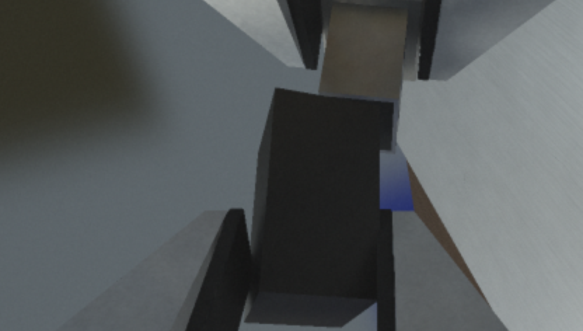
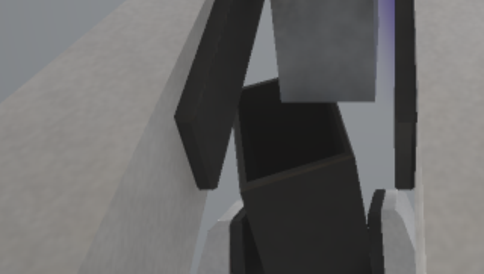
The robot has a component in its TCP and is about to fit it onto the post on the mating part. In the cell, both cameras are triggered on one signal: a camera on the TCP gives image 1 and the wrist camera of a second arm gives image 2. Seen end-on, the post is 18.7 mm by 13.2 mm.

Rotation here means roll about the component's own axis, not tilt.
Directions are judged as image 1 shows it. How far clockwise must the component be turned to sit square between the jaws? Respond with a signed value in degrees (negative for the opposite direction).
-17

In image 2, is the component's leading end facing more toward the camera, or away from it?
toward
